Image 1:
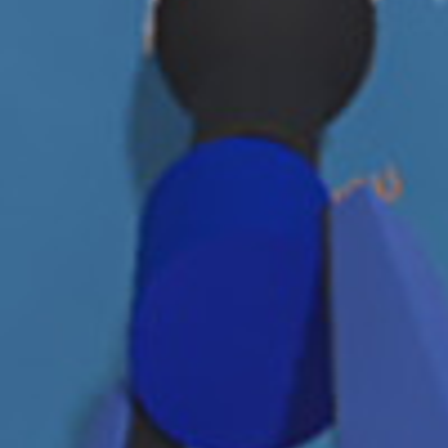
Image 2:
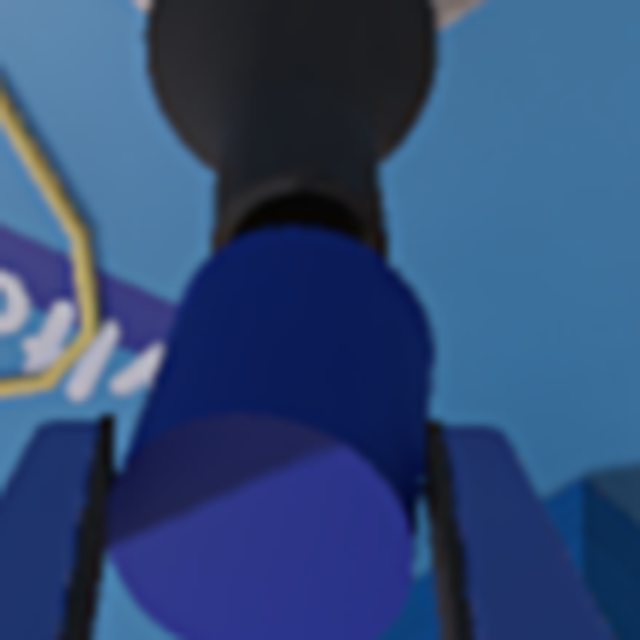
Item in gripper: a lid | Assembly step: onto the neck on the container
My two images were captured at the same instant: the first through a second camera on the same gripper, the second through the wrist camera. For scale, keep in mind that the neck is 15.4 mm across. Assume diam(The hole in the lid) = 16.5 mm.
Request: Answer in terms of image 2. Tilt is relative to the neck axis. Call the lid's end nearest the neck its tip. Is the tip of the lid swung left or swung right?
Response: It's swung right.
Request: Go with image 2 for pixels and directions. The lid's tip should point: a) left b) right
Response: a
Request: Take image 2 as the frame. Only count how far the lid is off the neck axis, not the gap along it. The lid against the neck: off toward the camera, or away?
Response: away
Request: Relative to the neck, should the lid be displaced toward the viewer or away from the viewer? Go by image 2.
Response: Toward the viewer
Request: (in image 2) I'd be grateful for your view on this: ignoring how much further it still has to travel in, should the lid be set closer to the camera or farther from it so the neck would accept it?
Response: closer
